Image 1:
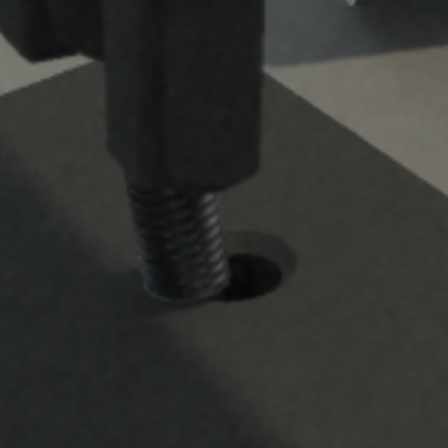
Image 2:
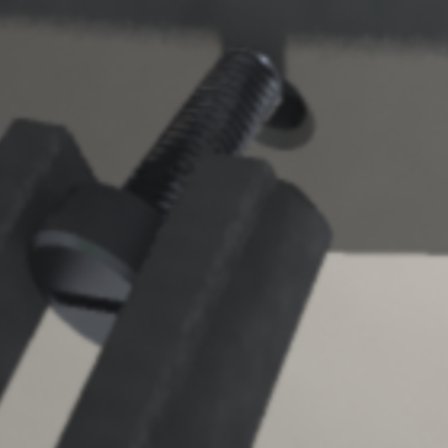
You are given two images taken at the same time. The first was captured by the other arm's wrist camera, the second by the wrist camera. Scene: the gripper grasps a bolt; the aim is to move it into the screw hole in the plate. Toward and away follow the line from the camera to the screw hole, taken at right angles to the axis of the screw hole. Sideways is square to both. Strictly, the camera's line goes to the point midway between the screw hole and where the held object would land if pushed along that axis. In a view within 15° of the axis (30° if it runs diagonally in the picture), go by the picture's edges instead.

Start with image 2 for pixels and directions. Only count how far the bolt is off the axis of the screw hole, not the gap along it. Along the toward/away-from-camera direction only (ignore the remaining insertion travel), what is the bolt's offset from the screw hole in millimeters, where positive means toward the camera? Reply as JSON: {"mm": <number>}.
{"mm": 2.7}

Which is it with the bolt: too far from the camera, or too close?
Too close to the camera, 2.7 mm.

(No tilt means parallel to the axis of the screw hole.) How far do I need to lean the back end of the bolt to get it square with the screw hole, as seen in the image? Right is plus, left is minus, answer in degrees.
2°

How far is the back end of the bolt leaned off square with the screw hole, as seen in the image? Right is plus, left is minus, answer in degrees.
-2°
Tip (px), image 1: [186, 281]
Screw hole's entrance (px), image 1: [234, 265]
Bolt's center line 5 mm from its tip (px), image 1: [177, 220]
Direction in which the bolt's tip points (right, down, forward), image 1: [-0.01, 0.75, 0.66]
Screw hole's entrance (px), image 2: [267, 109]
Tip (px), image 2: [252, 75]
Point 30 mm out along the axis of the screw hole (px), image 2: [107, 389]
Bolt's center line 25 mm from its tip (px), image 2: [100, 294]
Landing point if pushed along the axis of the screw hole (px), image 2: [253, 73]
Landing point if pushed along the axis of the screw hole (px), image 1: [187, 284]

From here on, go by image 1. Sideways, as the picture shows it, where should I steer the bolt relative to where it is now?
Further right

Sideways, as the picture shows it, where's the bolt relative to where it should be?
Too far left

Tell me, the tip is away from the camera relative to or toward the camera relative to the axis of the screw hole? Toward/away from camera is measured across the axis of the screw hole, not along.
Toward

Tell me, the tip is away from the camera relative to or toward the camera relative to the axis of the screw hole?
Toward
